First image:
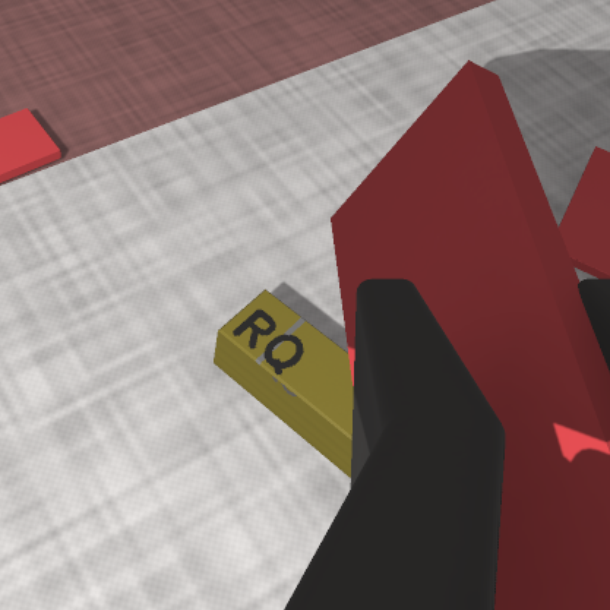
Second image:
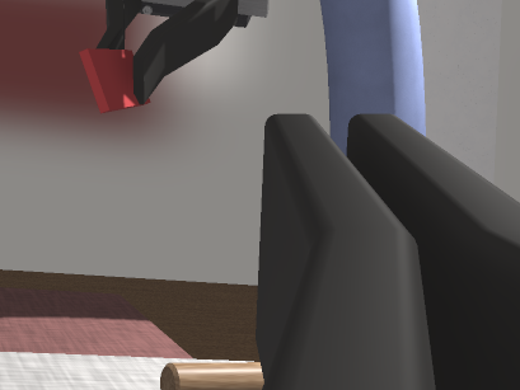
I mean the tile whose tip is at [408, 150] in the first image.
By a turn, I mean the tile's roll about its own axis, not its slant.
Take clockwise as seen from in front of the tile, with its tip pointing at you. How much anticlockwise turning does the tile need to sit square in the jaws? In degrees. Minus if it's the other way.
-29

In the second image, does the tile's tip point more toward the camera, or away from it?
toward

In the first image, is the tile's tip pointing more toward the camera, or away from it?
away

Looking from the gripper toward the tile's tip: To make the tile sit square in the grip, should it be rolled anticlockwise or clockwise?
anticlockwise

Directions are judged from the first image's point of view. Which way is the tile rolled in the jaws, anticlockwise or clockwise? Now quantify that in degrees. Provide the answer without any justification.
clockwise, 29 degrees
